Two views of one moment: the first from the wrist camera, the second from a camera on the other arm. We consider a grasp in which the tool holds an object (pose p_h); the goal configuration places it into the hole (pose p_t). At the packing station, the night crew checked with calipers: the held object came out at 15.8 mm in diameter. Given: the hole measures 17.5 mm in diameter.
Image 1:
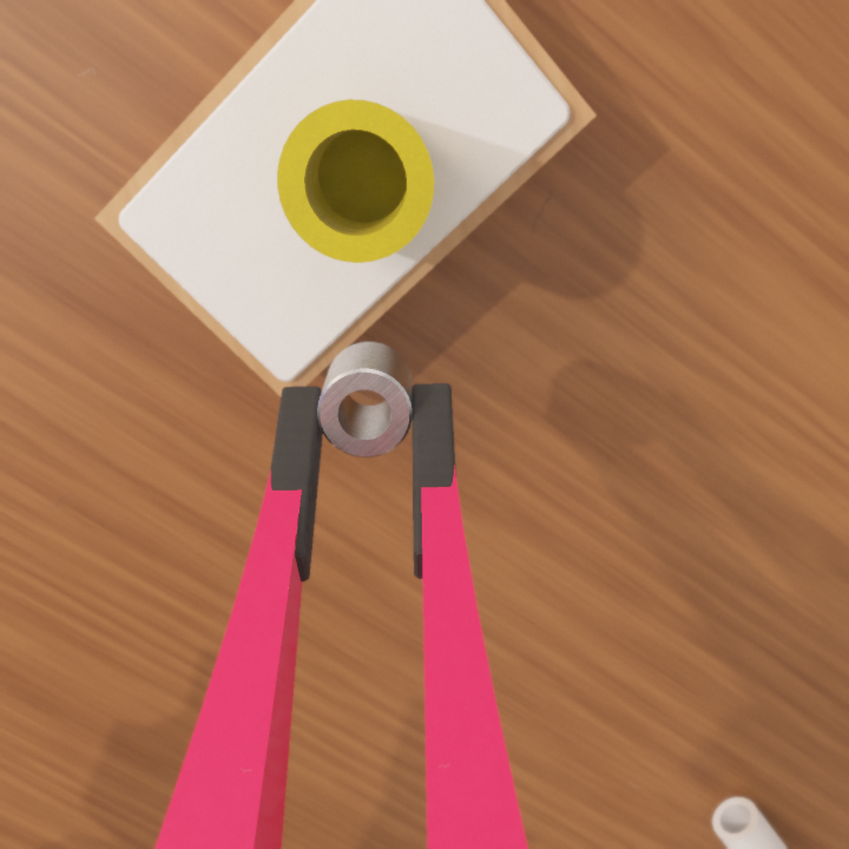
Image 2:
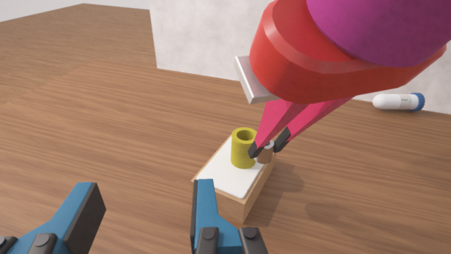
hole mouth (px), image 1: [355, 183]
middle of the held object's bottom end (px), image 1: [369, 383]
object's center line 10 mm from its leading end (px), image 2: [264, 149]
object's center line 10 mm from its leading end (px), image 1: [366, 400]
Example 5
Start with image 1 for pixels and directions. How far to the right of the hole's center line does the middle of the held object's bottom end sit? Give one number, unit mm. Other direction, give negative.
1.6
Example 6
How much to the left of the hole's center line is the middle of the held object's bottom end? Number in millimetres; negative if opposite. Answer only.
-1.6
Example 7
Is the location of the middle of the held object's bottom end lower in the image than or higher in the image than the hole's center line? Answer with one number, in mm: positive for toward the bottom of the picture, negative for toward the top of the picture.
35.4
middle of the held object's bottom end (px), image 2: [262, 157]
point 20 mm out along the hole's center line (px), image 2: [246, 118]
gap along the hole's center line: 0.2 mm
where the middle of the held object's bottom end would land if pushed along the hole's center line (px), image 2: [262, 158]
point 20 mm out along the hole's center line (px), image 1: [346, 192]
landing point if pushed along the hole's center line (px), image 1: [369, 382]
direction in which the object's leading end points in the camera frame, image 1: [-0.01, -0.35, 0.94]
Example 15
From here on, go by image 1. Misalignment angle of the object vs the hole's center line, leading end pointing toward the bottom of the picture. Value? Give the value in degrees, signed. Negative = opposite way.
-0.6
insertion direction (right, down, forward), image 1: [-0.01, -0.34, 0.94]
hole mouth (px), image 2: [245, 135]
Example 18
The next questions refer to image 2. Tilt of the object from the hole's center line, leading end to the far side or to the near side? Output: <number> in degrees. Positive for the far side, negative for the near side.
0.4
